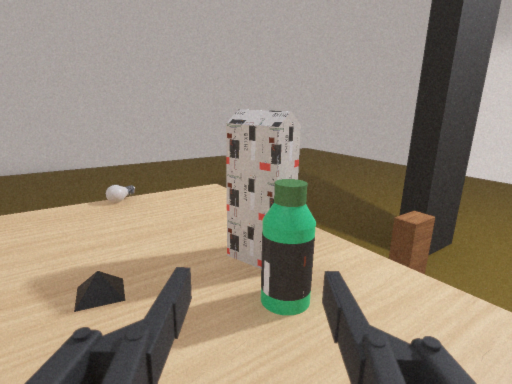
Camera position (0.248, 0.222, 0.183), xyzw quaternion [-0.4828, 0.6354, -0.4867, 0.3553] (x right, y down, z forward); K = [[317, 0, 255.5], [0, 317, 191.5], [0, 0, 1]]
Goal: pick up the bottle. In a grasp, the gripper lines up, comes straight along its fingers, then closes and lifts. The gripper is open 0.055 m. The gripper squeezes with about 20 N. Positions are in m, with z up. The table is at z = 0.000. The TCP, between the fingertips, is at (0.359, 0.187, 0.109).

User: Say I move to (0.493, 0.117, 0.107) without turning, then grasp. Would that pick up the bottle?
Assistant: Yes.
